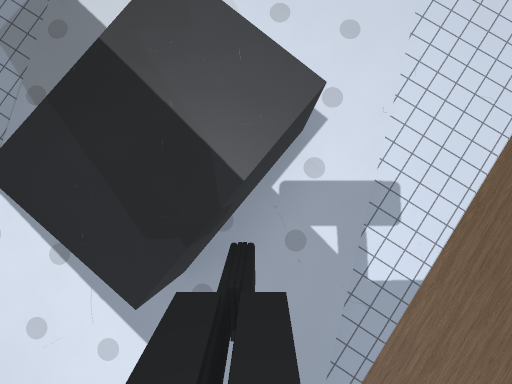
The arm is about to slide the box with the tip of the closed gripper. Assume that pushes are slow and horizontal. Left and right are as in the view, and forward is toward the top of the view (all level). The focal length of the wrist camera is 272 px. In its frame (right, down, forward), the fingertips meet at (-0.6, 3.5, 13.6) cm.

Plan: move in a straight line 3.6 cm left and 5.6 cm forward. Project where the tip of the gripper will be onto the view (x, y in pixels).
(174, 152)

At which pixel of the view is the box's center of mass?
(177, 145)

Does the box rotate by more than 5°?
No

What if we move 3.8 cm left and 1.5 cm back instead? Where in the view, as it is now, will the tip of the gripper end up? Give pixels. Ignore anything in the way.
(166, 293)

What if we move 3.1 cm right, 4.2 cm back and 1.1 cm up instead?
(309, 363)

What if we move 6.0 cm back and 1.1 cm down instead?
(244, 375)
